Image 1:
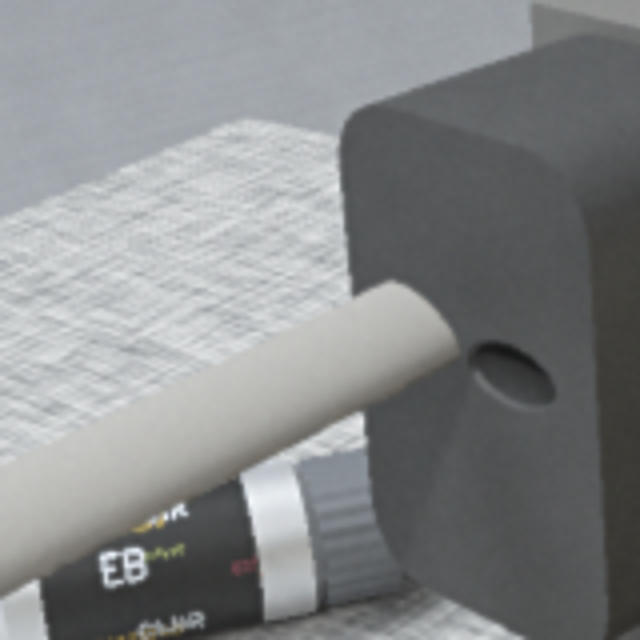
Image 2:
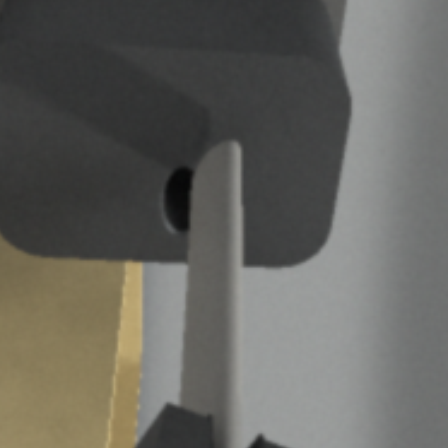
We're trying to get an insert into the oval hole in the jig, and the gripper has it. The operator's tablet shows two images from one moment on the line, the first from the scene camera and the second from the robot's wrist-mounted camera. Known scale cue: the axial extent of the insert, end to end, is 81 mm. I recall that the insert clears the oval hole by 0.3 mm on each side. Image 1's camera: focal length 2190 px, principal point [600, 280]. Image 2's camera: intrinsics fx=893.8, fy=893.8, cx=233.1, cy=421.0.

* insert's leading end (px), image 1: [420, 322]
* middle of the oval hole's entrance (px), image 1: [510, 375]
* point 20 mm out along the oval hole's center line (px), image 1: [387, 433]
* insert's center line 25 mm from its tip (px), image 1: [266, 398]
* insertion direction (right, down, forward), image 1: [0.70, -0.31, 0.64]
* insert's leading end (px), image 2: [216, 171]
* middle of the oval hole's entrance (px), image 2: [181, 201]
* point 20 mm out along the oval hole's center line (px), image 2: [180, 259]
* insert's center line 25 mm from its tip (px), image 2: [214, 252]
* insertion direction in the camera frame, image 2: [-0.02, -0.71, 0.71]
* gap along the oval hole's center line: 5 mm
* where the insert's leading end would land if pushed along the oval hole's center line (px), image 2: [216, 157]
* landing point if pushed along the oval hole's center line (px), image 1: [452, 308]
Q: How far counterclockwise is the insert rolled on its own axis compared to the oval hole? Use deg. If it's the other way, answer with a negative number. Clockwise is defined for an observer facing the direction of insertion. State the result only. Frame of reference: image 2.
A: -25.7
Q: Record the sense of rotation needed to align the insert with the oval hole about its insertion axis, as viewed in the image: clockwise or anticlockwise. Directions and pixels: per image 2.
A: anticlockwise
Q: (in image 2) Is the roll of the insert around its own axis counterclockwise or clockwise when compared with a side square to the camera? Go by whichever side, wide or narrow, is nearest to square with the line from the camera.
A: clockwise
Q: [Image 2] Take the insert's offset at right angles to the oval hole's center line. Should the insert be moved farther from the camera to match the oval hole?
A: Yes
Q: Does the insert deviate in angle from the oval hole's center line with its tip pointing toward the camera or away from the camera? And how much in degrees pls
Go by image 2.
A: 2.9 degrees toward
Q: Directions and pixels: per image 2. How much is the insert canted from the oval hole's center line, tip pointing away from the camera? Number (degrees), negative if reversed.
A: -2.9
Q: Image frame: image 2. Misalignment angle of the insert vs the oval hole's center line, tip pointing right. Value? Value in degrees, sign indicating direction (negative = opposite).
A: +1.5
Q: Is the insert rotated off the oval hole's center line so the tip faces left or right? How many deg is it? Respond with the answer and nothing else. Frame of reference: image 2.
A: 1.5 degrees right
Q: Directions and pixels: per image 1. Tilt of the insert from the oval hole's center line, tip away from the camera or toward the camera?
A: away
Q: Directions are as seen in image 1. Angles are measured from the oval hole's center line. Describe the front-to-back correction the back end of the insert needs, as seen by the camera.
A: Leaning away from the camera
